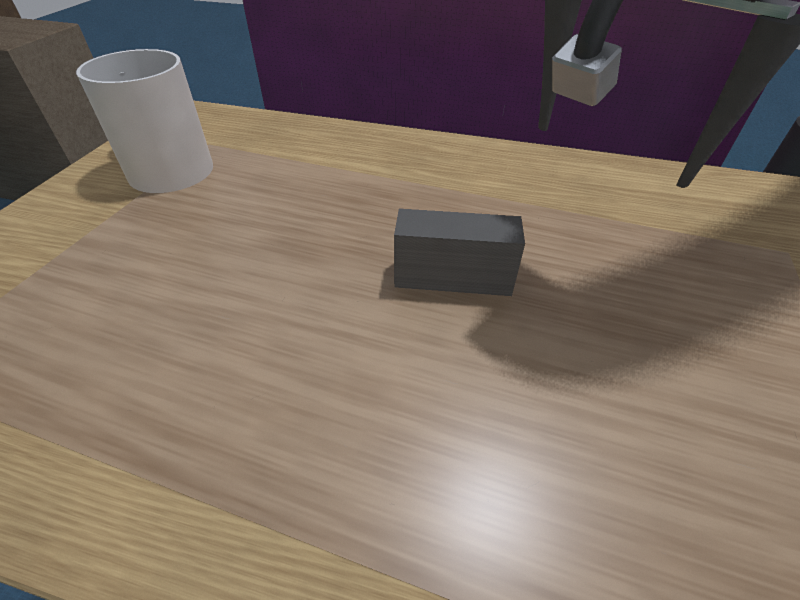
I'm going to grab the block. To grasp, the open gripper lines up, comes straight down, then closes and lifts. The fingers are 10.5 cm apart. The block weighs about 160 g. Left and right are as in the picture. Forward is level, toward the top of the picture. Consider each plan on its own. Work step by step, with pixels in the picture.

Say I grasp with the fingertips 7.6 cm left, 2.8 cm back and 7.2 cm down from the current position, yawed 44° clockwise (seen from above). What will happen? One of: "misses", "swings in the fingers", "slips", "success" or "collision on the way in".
Open fingertips: (500, 302) and (487, 216)
Their height above the table: 2.5 cm
Way in: clear.
The fingers overlap it by 2.9 cm from their tips.
Width at the pads: 3.3 cm
Once gripped, the pads press on it head-on.
Weight: about 160 g
Center of mass: (455, 252), 3.0 cm horizontally from the middle of where it's gripped
The pads can hold that.
Answer: success

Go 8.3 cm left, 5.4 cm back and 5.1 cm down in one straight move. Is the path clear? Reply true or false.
Path of the gripper's tip: (606, 155) to (492, 256)
Height above the table: 9.7 cm to 4.6 cm
After 9.8 cm, a finger hits the block at (450, 211).
Answer: false

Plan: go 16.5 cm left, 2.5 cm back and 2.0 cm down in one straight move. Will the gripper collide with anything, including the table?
Path of the gripper's tip: (606, 155) to (379, 196)
Height above the table: 9.7 cm to 7.7 cm
Nothing is in the way.
Answer: No.
